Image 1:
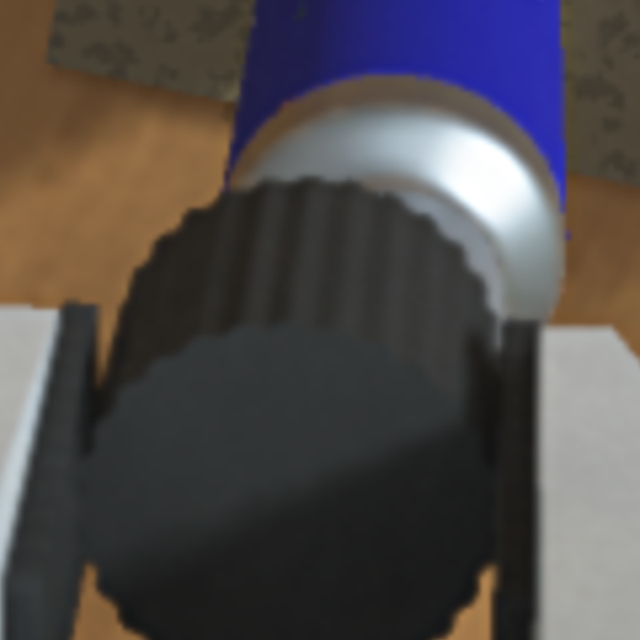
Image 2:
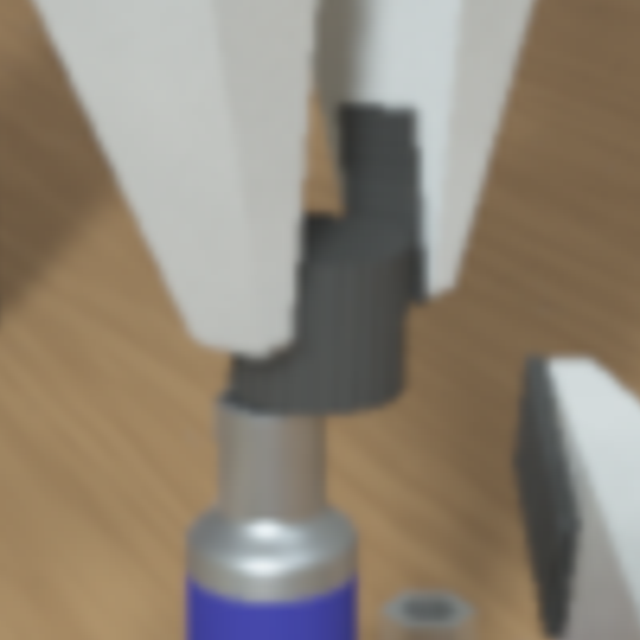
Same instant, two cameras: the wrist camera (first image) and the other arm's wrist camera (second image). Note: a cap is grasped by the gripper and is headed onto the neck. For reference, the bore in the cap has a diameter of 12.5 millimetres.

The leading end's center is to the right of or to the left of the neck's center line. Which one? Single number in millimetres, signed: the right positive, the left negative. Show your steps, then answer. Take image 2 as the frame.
Leading end at (316, 383), neck at (270, 396)
Gap along the axis ≈ 1.3 mm
Pushed straight on, it lands at (316, 396)
Its miss has a component of 45.8 px to the right
Scale that way ≈ 9.95 px/mm
Offset = 45.8 / 9.95 = 4.6 mm
Answer: 4.6
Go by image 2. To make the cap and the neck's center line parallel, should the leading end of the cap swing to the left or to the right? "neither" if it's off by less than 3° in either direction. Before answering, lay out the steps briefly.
Leading end at (316, 383)
10 mm back along its center line: (319, 289)
If it were straight, that would be at (316, 288)
The difference has a component of 3.2 px to the right
At about 10.07 px/mm, that's 3.2 / 10.07 = 0.3 mm
Its back end leans asin(0.3 / 10) = 2° that way, so its leading end points to the left
Answer: neither
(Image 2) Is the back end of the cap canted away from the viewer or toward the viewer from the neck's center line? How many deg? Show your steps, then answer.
Leading end at (316, 383)
10 mm back along its center line: (319, 289)
If it were straight, that would be at (316, 288)
The difference has a component of 0.7 px toward the viewer
At about 3.02 px/mm, that's 0.7 / 3.02 = 0.2 mm
Its back end leans asin(0.2 / 10) = 1° that way, so its leading end points away from the viewer
Answer: 1° toward
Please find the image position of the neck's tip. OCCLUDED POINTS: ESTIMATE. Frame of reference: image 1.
(380, 403)
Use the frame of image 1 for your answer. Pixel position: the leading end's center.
(308, 353)
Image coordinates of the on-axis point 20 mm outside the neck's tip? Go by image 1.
(363, 638)
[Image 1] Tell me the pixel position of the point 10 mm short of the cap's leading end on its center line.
(295, 454)
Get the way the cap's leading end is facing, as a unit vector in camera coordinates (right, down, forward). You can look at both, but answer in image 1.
[-0.01, -0.33, 0.94]
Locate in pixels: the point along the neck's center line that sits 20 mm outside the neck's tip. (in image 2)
(269, 204)
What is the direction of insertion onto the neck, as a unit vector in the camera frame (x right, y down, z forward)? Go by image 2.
[0.01, 0.97, 0.23]
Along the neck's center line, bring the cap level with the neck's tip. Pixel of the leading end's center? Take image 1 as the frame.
(310, 339)
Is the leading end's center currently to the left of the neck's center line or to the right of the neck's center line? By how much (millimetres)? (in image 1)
3.5 mm left
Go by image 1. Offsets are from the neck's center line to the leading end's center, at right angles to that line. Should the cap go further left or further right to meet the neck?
right
